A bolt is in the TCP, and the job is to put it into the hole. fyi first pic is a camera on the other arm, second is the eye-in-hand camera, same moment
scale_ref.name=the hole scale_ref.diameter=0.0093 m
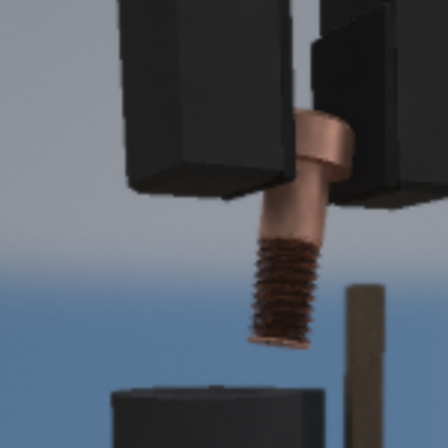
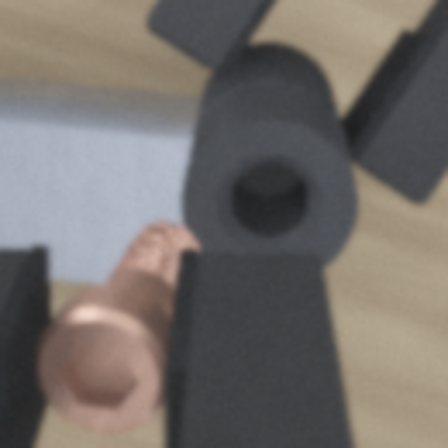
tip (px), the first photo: (278, 345)
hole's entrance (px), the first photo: (207, 391)
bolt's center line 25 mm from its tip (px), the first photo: (302, 134)
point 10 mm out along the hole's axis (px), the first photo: (206, 299)
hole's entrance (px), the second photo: (269, 205)
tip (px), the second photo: (166, 252)
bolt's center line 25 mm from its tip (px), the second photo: (102, 368)
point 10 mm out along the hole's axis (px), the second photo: (270, 240)
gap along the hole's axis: 4.8 mm
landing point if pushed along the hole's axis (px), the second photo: (170, 234)
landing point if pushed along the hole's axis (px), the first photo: (278, 386)
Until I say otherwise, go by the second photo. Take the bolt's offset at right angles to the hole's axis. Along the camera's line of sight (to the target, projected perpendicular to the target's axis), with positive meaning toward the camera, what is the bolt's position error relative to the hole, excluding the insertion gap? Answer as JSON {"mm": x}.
{"mm": -5.0}
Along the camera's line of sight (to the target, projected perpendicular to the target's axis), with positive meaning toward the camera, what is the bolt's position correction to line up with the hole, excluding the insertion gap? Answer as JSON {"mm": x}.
{"mm": 5.0}
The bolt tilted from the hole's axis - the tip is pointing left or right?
right
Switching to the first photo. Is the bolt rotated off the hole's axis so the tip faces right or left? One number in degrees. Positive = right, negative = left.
-7
